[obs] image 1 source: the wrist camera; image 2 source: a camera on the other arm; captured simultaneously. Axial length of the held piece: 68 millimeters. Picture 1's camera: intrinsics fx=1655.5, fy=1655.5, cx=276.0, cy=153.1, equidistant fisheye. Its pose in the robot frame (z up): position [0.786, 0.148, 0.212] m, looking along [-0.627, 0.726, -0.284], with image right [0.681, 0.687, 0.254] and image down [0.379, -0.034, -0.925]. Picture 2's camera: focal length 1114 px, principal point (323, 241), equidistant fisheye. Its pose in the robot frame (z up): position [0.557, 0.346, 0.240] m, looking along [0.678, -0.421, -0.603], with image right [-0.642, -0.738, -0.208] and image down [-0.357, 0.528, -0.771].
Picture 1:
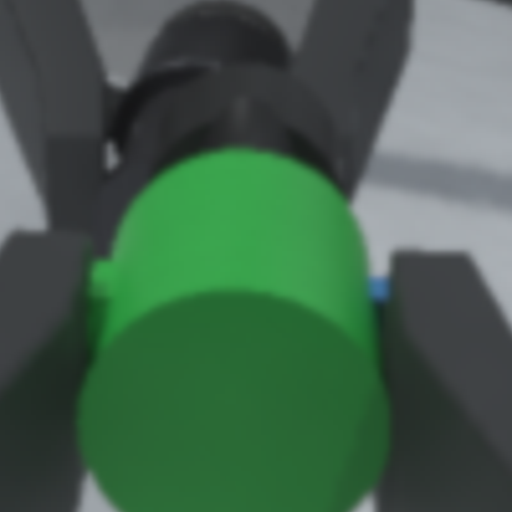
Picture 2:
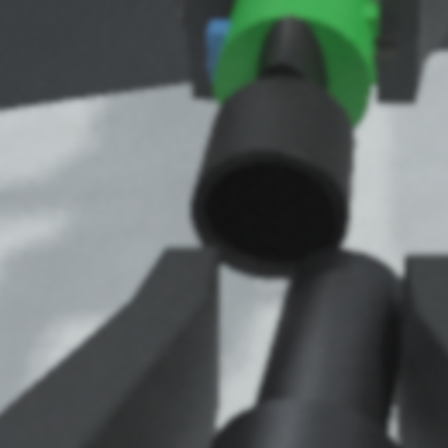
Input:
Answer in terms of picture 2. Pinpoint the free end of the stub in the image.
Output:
(346, 298)
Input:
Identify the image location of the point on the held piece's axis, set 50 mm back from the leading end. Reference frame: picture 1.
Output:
(238, 335)
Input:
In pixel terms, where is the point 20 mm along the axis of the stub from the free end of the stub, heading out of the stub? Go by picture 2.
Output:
(364, 215)
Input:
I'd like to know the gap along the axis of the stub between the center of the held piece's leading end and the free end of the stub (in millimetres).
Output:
1.0 mm
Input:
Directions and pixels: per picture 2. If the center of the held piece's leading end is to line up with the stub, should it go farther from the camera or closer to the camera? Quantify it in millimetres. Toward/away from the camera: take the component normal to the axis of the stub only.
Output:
Farther, 8.8 mm
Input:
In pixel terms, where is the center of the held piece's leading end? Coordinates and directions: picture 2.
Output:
(269, 218)
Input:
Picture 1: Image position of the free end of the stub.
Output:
(158, 227)
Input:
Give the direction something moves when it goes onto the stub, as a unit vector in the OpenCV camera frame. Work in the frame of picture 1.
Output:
[0.09, -0.34, 0.94]
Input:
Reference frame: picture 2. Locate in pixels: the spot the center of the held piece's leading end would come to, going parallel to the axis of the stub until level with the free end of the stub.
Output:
(267, 222)
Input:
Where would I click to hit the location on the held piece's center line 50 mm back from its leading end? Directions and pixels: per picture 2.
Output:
(299, 49)
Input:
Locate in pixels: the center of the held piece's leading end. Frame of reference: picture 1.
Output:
(247, 149)
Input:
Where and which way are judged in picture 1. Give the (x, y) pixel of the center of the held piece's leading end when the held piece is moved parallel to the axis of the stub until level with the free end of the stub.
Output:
(248, 146)
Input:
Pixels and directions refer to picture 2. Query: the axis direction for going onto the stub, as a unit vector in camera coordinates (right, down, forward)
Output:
[-0.15, 0.58, -0.80]
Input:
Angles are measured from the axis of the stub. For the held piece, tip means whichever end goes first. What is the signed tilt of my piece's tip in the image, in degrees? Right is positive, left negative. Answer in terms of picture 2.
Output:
5°
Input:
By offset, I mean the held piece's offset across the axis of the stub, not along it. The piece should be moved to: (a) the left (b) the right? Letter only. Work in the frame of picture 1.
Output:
a
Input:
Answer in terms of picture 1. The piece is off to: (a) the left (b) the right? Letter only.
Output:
b
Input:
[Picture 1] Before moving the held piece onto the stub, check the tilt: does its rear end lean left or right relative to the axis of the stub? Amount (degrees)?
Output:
Right, 5 deg
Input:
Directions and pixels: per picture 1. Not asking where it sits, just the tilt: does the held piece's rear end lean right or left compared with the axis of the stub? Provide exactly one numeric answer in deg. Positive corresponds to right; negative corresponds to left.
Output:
+5
